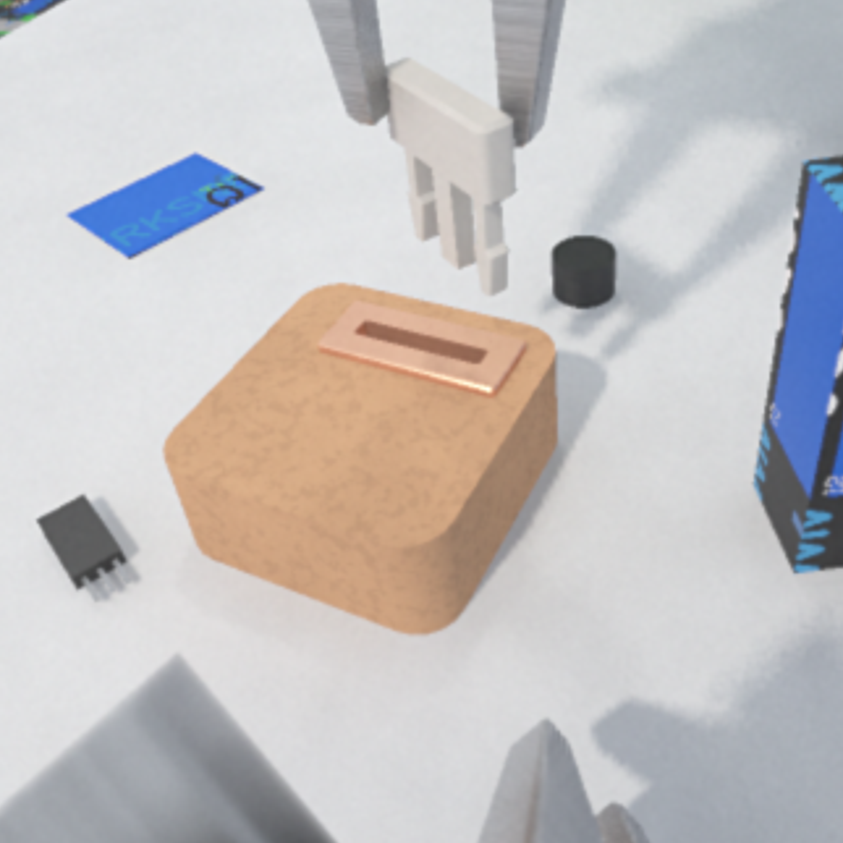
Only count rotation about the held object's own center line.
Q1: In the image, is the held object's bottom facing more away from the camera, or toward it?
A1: away
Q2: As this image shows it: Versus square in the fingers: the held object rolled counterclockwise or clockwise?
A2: clockwise
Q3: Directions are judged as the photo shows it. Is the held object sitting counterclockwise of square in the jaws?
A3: no
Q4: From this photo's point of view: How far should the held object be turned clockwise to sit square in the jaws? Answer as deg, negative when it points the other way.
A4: -31
